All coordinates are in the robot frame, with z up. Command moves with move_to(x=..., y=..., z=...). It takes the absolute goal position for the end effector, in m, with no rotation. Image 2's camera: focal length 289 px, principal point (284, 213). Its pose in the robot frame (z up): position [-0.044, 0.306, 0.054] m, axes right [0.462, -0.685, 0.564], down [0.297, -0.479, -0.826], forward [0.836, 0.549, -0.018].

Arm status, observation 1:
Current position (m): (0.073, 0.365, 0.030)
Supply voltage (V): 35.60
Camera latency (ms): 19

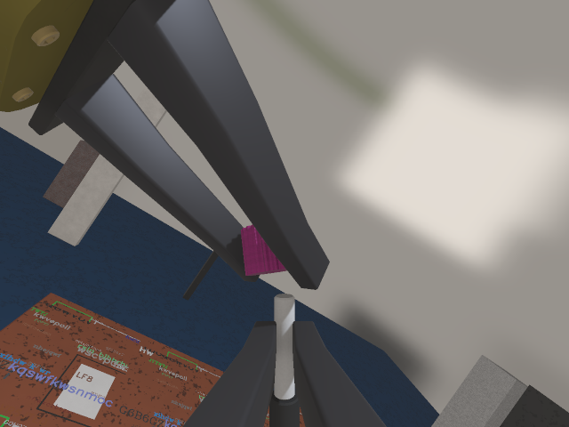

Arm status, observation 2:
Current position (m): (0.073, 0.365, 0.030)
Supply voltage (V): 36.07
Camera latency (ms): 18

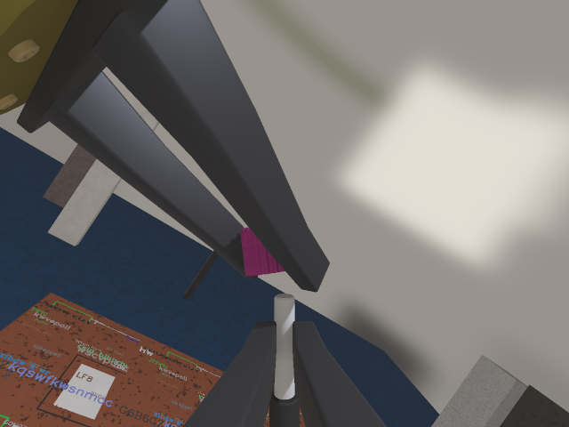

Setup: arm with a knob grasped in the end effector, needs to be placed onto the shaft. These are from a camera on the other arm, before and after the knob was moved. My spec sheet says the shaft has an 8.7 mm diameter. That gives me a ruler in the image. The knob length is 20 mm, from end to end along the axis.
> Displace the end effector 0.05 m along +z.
move_to(x=0.073, y=0.365, z=0.080)
